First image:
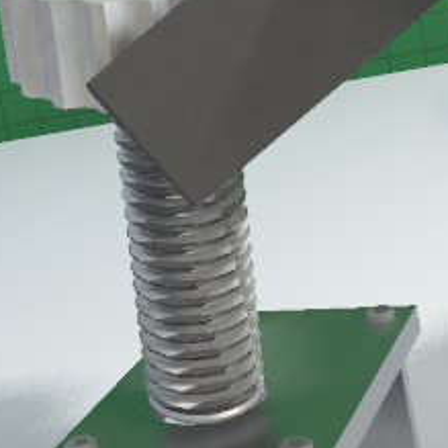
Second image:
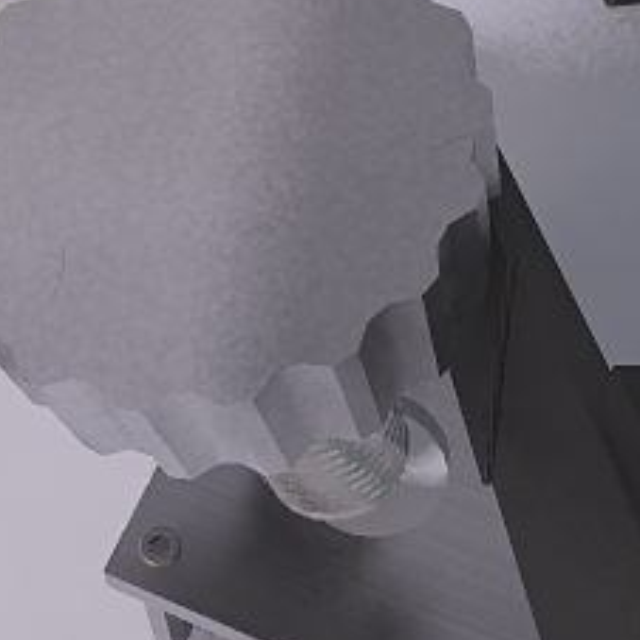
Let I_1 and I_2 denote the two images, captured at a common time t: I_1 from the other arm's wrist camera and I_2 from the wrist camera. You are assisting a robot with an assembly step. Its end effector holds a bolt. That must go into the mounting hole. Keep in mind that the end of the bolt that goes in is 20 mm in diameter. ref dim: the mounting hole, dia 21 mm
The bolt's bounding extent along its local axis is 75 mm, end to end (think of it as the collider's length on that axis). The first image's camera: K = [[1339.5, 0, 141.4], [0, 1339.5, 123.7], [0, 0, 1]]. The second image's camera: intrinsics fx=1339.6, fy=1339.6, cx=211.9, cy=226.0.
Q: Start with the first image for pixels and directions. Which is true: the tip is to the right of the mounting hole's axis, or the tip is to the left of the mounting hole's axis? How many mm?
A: 0 mm
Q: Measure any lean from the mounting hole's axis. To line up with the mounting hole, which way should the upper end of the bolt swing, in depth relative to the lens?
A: Away from the lens
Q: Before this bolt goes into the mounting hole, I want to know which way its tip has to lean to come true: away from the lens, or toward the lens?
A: Toward the lens
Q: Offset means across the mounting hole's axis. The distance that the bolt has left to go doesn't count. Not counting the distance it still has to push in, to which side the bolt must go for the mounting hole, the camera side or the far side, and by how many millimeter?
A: To the far side, 5 mm.
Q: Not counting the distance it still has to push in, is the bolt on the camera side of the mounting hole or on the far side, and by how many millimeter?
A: On the camera side, 5 mm.
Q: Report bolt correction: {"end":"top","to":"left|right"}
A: {"end":"top","to":"left"}
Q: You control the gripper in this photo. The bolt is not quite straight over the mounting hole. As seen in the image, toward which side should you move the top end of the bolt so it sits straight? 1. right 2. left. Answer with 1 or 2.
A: 2
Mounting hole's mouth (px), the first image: (209, 395)
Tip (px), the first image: (206, 392)
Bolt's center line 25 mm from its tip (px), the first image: (191, 259)
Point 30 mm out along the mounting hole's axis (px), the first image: (175, 230)
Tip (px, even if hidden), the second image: (333, 449)
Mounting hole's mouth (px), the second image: (370, 459)
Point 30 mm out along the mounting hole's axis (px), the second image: (380, 346)
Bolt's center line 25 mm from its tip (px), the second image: (300, 374)
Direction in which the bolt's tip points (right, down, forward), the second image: [0.23, 0.48, 0.85]
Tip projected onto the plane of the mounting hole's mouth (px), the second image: (333, 458)
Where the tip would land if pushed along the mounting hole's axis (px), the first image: (209, 407)
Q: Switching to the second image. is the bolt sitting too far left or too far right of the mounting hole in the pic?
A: too far left
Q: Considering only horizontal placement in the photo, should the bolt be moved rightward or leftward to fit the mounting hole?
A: It should be moved rightward.
